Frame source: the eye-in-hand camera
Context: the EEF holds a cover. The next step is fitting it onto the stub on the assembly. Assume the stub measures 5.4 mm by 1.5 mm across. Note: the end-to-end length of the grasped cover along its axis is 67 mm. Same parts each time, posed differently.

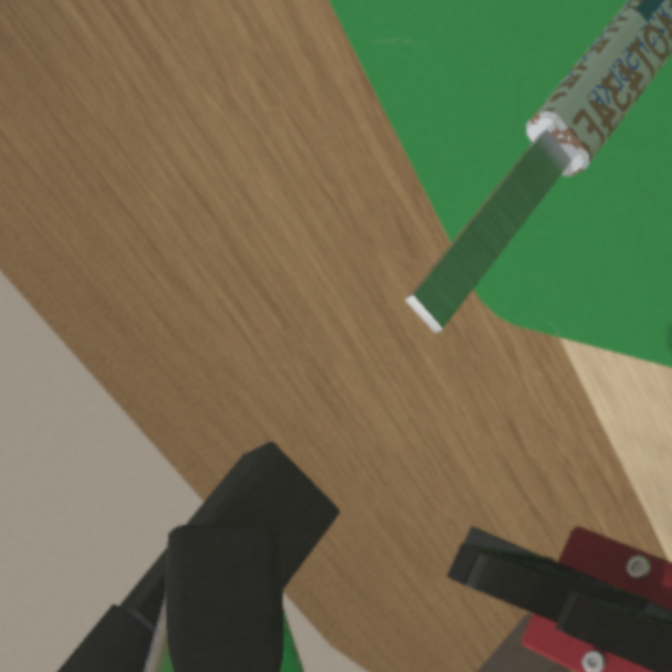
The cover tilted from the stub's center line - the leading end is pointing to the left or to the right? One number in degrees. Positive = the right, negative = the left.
0
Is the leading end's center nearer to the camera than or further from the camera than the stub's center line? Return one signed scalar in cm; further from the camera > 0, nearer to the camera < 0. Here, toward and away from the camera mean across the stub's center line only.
0.0
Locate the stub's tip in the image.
(424, 314)
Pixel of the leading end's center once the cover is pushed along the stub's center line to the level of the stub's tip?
(423, 314)

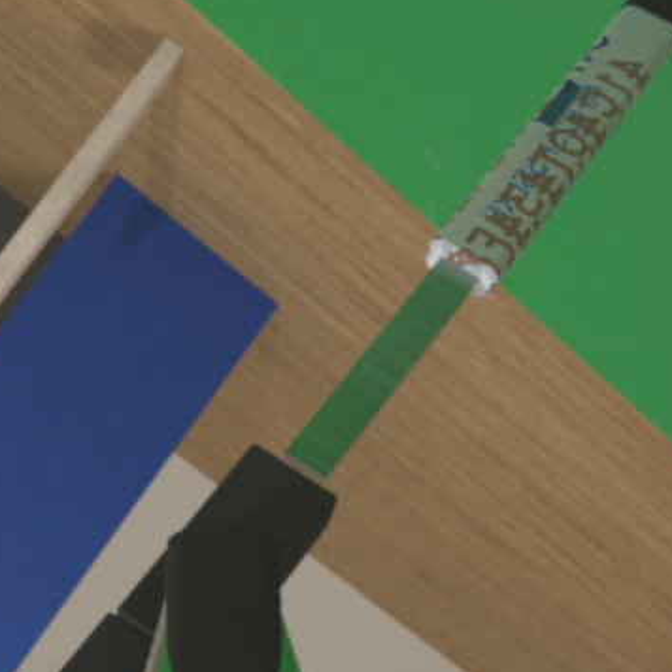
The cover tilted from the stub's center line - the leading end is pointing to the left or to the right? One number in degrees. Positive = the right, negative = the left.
0
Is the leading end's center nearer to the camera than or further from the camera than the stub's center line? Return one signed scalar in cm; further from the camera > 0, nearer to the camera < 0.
0.0
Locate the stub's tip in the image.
(304, 468)
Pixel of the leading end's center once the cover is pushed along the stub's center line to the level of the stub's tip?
(304, 468)

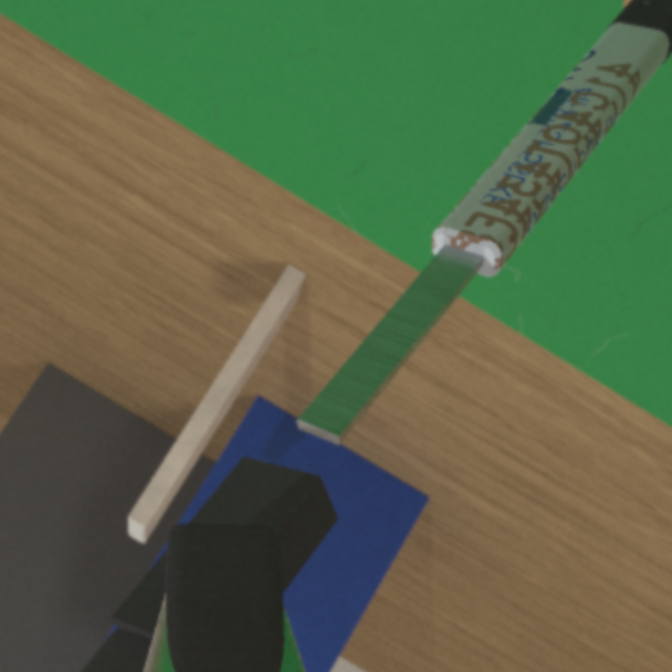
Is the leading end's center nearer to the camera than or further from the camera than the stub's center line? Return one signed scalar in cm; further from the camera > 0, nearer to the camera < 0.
0.0
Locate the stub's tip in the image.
(318, 432)
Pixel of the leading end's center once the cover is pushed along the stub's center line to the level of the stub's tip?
(328, 440)

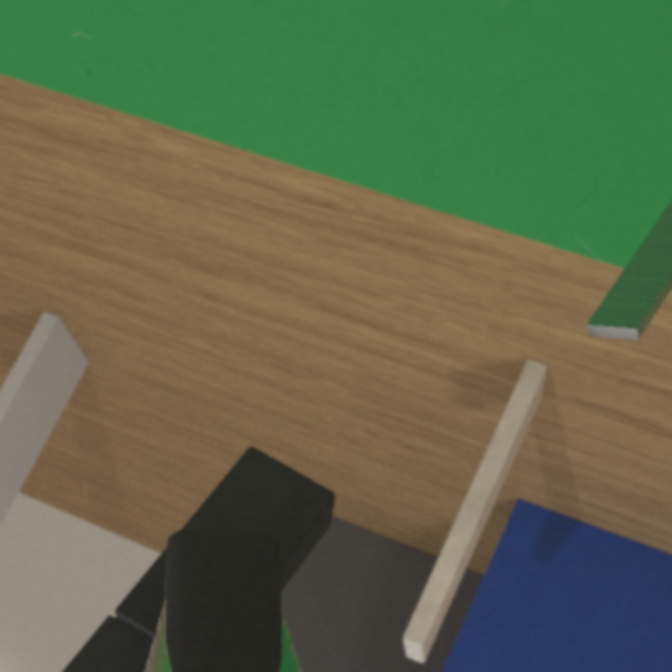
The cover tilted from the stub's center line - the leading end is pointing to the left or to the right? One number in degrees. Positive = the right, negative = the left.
0
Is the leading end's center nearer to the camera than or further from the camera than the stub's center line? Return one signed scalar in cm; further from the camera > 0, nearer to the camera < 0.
1.6
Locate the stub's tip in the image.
(612, 332)
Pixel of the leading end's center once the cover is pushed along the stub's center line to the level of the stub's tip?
(420, 321)

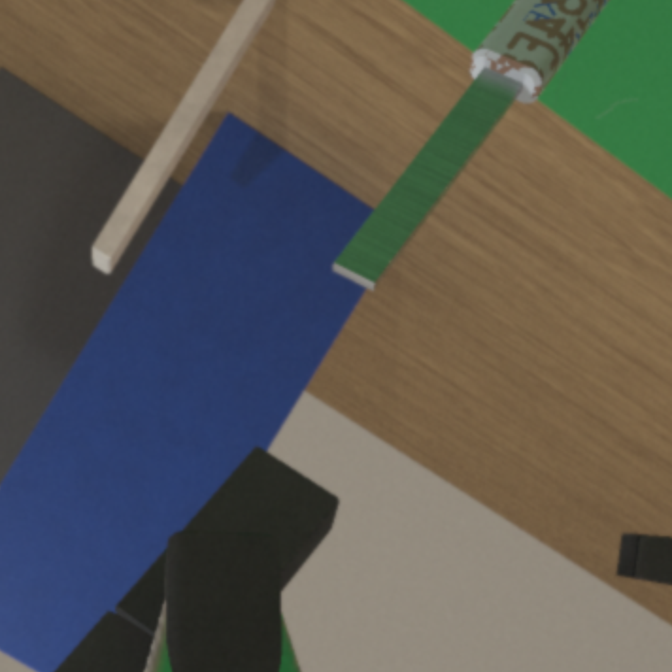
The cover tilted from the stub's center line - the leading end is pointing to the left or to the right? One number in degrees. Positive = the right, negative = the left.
4
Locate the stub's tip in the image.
(353, 276)
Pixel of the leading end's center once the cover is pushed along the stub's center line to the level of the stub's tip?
(414, 320)
